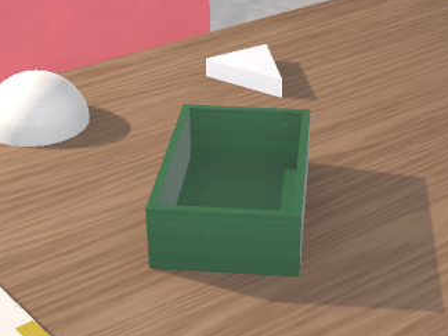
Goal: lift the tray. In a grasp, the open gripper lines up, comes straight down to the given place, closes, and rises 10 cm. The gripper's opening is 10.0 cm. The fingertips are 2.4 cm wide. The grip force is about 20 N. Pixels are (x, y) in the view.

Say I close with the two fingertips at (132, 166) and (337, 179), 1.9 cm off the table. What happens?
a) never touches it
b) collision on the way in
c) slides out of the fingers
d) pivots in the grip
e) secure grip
e
